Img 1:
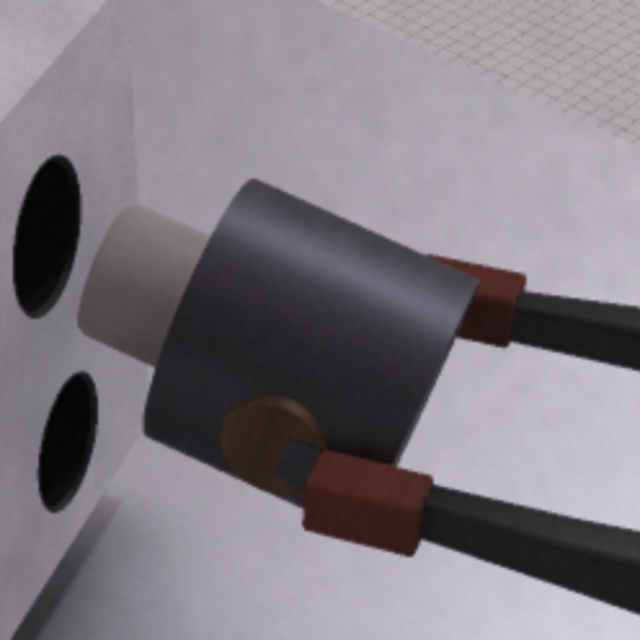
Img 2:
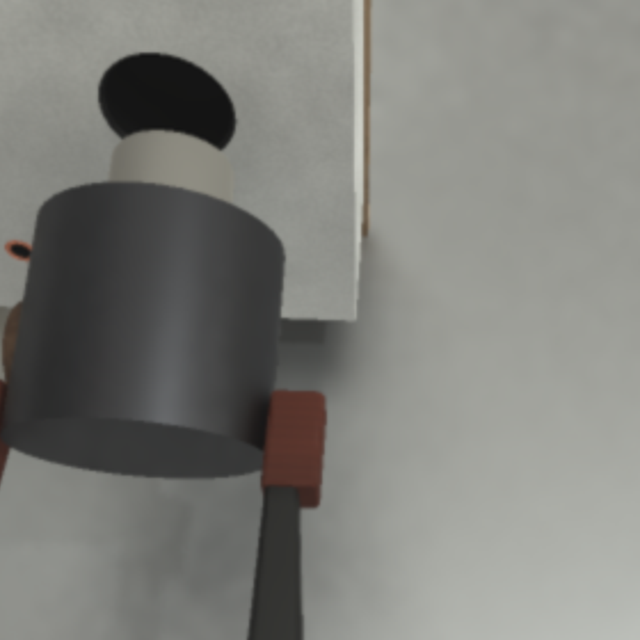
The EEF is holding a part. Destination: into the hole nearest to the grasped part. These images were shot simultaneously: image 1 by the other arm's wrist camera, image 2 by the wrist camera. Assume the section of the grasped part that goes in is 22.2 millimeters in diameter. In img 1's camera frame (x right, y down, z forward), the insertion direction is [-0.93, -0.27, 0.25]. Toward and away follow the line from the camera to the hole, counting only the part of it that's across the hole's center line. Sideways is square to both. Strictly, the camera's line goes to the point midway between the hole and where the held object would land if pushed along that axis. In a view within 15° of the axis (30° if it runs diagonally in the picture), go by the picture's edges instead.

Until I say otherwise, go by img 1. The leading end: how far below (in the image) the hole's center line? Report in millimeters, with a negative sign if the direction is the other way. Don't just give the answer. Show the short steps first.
Leading end at [106, 267], hole at [48, 237]
Gap along the axis ≈ 9.0 mm
Pushed straight in, it lands at [55, 256]
Its miss has a component of 16.1 px down in the image
Scale that way ≈ 6.53 px/mm
Offset = 16.1 / 6.53 = 2.5 mm
Final answer: 2.5

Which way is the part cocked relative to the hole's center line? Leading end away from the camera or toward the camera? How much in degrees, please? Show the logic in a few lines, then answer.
If it were straight, the part would be seen about 69° from end-on
It's seen about 78° from end-on
Its rear end leans 78 - 69 = 9° away from the camera, so its leading end points toward the camera
Final answer: Toward, 9°

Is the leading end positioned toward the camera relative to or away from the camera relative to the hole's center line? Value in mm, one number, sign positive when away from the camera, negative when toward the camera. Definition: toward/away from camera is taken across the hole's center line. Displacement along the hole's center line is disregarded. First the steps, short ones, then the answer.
Img 1: leading end at [106, 267], hole at [48, 237]
Img 2: leading end at [174, 164], hole at [167, 111]
Let g be the gap along the axis, d the offset away from img 1's camera, and s the offset downward in img 1
s ≈ 2.5 mm
In img 1 it looks 9.9 mm out along the axis: 0.92 g + 0.4 d = 9.9
In img 2 it looks 3.3 mm across the axis (right is positive): 0.96 d - 0.28 s = 3.3
Solving: g = 8.9 mm, d = 4.2 mm
Final answer: 4.2

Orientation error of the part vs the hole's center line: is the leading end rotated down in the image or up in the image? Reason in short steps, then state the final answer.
Leading end at [106, 267]
50 mm back along its center line: [392, 398]
If it were straight, that would be at [408, 334]
The difference has a component of 66.6 px down in the image
At about 6.67 px/mm, that's 66.6 / 6.67 = 10.0 mm
Its rear end leans asin(10.0 / 50) = 12° that way, so its leading end points up in the image
Final answer: Up

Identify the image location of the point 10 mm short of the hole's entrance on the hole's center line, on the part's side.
[106, 250]

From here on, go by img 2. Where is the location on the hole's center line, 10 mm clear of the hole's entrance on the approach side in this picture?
[159, 149]

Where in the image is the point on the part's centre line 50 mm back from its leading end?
[143, 424]

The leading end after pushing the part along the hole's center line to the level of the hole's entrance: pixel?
[182, 130]
